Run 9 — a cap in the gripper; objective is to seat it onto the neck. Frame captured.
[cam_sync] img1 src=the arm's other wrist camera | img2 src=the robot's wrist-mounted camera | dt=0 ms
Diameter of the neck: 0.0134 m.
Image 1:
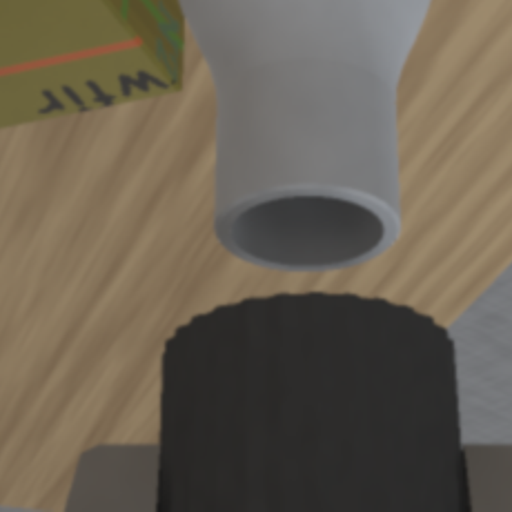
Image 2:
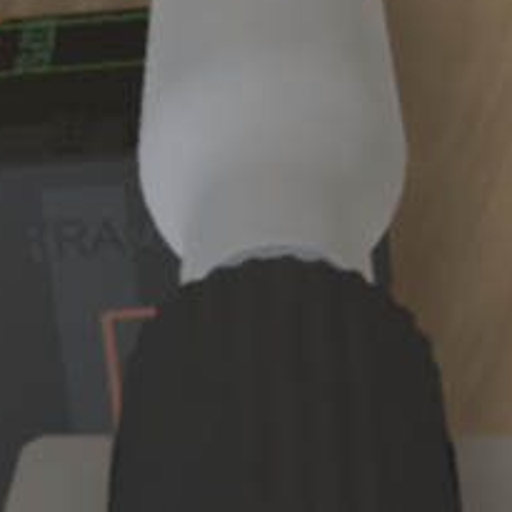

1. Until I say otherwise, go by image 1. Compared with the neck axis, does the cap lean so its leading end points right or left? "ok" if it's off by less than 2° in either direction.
ok

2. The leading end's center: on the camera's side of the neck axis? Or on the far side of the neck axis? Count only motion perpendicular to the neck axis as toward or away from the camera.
far side

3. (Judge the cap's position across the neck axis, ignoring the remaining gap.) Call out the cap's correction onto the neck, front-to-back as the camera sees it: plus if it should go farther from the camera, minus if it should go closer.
-0.9 mm

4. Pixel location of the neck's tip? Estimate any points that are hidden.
(307, 232)

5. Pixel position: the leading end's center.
(308, 355)

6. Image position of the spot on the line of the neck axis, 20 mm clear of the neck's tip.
(310, 509)

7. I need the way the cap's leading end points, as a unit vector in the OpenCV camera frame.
[-0.02, -0.80, 0.60]

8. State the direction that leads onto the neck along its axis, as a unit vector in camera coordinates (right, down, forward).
[-0.01, -0.80, 0.60]

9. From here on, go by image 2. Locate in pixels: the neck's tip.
(278, 327)

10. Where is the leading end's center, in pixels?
(281, 394)

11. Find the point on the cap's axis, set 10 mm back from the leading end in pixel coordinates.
(283, 495)

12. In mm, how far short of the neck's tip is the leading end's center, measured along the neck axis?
8.9 mm

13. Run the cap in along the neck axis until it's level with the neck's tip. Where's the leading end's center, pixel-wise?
(278, 315)

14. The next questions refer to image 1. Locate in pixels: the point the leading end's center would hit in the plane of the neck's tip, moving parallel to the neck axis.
(307, 238)

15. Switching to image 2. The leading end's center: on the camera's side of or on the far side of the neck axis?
camera's side

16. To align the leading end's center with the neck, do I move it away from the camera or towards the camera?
away
